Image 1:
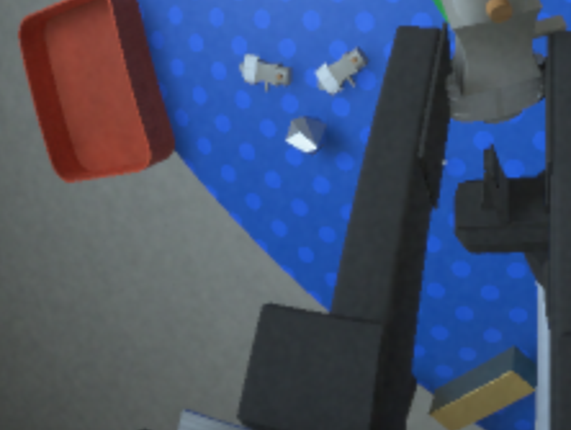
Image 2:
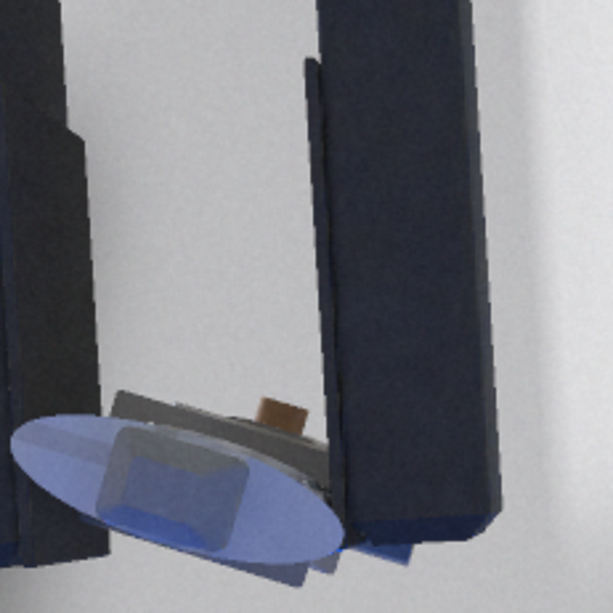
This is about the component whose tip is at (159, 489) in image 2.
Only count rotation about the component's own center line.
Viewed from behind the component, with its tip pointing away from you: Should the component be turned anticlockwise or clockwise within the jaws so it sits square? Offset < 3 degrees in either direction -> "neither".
Clockwise

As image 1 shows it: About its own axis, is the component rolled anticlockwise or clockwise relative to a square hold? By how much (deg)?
Anticlockwise, 21 degrees

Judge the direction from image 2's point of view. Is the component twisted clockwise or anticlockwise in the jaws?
Clockwise

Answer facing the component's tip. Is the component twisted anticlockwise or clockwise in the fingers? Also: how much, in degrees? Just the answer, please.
Clockwise, 21 degrees
